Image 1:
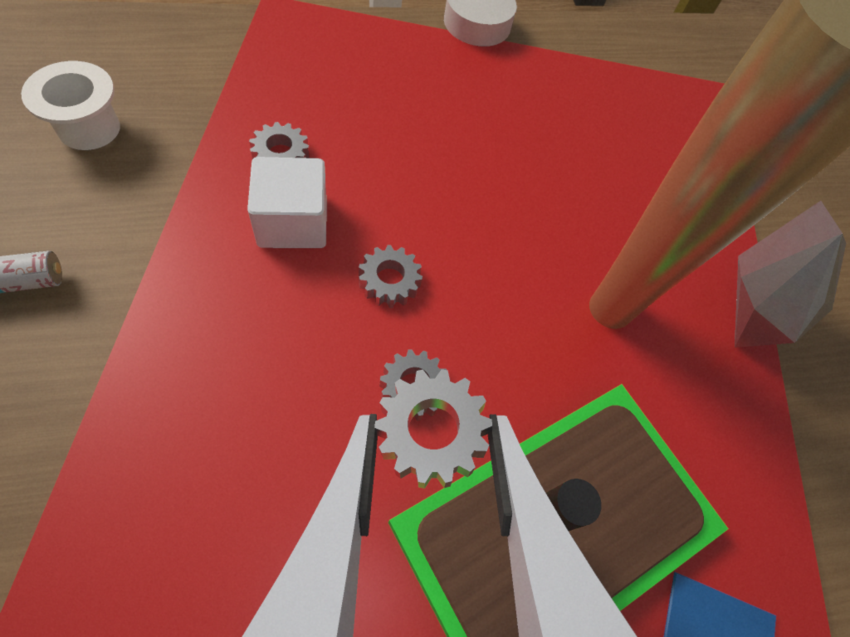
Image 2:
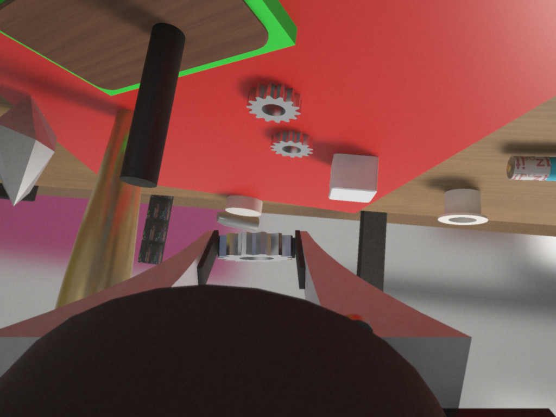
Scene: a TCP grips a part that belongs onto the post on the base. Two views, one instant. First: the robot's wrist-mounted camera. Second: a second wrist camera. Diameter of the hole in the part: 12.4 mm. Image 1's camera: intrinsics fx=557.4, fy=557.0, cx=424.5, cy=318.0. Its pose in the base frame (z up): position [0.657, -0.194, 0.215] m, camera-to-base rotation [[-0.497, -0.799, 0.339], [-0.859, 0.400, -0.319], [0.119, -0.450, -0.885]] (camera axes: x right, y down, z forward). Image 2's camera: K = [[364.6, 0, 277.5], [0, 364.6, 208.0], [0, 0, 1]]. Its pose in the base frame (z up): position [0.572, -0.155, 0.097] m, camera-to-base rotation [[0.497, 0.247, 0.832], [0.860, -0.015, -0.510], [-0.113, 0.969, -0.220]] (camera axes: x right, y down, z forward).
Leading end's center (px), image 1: (433,431)
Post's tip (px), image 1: (579,501)
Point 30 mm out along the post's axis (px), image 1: (629,479)
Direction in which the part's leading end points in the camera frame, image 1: [-0.01, 0.44, 0.90]
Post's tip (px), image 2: (138,182)
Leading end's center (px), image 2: (256,238)
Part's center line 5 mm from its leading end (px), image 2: (256,251)
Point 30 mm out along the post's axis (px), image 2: (119,272)
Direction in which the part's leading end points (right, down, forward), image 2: [0.00, -0.97, 0.23]
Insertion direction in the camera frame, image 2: [0.11, -0.97, 0.22]
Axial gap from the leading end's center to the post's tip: 12.2 mm
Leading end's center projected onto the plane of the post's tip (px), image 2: (260,205)
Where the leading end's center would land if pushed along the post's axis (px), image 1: (427,443)
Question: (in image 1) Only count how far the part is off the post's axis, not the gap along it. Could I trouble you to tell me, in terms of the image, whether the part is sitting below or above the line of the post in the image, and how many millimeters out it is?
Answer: Above, 14.2 mm
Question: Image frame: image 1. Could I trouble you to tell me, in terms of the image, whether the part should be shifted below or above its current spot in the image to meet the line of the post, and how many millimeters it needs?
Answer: Below, 14.2 mm
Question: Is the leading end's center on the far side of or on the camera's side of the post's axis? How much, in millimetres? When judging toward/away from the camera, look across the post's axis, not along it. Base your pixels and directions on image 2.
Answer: Far side, 4.3 mm
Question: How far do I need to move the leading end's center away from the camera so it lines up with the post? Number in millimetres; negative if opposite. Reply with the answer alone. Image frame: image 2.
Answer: -4.3
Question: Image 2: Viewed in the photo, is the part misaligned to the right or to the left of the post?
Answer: Right
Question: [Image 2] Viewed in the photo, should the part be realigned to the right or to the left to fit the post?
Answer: Left
